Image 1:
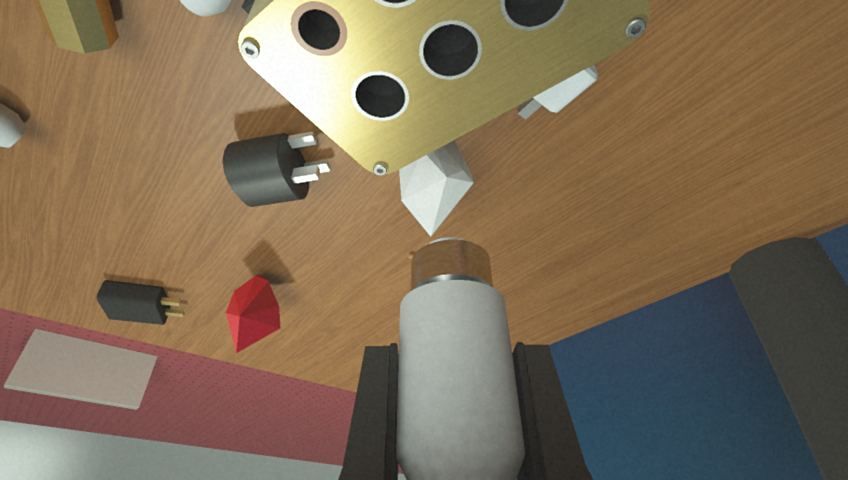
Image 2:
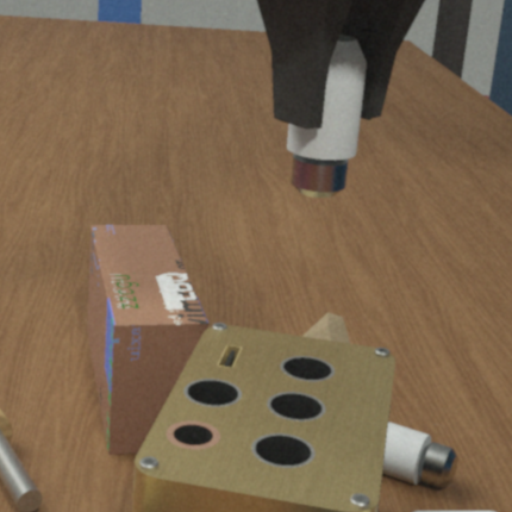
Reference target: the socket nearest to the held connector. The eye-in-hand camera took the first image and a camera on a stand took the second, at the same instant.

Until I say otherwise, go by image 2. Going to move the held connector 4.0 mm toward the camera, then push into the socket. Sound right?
No. That move goes the wrong way. Shift the held connector 4.0 mm away from the camera. Then guide it straight in.
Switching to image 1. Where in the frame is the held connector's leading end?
(449, 253)
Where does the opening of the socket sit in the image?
(450, 51)
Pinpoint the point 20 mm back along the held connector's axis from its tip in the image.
(453, 334)
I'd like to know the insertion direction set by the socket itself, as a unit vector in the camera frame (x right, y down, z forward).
[-0.01, -0.81, 0.59]
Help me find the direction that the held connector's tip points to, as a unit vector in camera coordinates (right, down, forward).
[-0.01, -0.81, 0.59]
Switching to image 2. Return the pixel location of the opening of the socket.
(296, 406)
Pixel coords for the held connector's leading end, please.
(317, 191)
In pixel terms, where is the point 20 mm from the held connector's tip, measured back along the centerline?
(323, 131)
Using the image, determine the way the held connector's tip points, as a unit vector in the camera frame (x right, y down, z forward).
[-0.07, 0.95, 0.32]
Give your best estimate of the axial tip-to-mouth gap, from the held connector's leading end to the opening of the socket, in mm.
80.6 mm
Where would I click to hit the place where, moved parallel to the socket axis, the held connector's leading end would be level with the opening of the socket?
(294, 411)
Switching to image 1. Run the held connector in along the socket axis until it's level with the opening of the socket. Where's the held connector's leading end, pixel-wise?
(440, 57)
